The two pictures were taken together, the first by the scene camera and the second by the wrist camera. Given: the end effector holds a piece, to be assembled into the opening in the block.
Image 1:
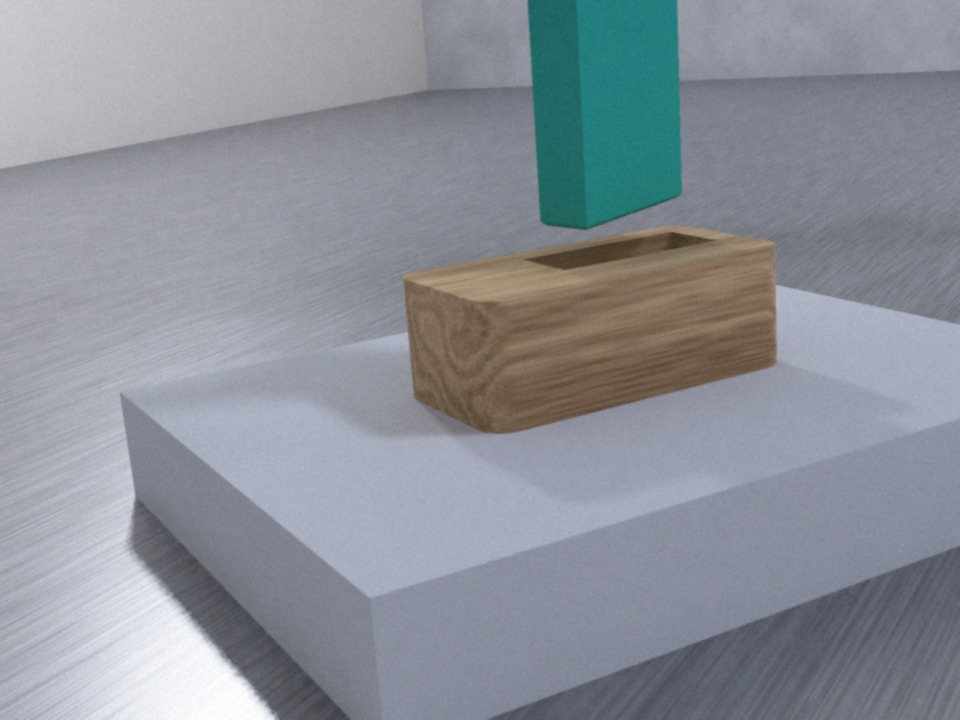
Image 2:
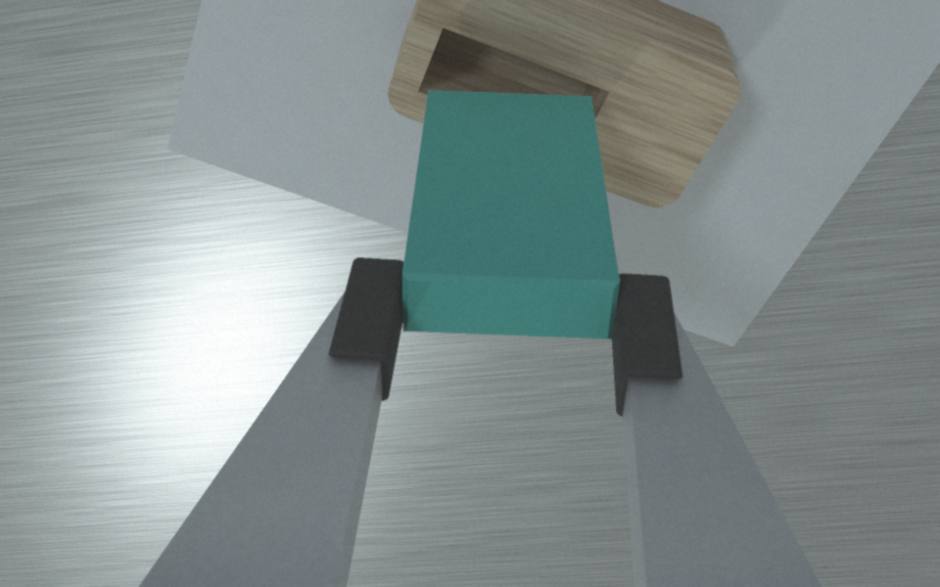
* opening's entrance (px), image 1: [620, 249]
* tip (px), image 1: [613, 211]
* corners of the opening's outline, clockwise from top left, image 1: [522, 259], [671, 231], [718, 240], [564, 270]
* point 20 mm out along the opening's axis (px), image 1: [616, 161]
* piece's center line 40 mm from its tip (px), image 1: [606, 30]
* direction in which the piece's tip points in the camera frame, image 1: [0.07, 0.95, 0.31]
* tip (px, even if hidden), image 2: [508, 116]
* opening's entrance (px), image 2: [513, 91]
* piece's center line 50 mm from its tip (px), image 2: [508, 232]
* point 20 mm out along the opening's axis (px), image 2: [510, 133]
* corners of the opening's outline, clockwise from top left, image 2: [442, 27], [609, 91], [578, 151], [417, 91]
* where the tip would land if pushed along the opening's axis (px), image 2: [509, 99]
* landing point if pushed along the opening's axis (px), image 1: [615, 248]

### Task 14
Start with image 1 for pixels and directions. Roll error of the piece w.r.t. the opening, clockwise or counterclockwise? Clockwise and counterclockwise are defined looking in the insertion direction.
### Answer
counterclockwise

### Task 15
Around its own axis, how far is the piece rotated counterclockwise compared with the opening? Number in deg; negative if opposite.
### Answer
+19.4

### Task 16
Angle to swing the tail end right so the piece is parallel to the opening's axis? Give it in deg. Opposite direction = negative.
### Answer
-0.4

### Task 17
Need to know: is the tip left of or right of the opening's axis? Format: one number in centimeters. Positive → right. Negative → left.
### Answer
-0.13

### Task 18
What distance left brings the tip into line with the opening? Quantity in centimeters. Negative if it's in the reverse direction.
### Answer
-0.13

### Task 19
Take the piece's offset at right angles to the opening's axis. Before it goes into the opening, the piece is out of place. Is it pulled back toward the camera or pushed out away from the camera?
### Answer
Pushed out

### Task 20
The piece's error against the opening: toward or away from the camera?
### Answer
Away

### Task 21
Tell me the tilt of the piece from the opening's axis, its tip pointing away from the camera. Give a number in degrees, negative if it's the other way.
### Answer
+3.0

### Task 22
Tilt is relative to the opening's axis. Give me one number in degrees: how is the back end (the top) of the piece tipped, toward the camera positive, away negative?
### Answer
+3.0°

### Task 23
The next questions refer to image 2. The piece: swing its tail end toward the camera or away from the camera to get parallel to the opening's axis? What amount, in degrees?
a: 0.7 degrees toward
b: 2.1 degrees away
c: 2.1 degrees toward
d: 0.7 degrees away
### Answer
b
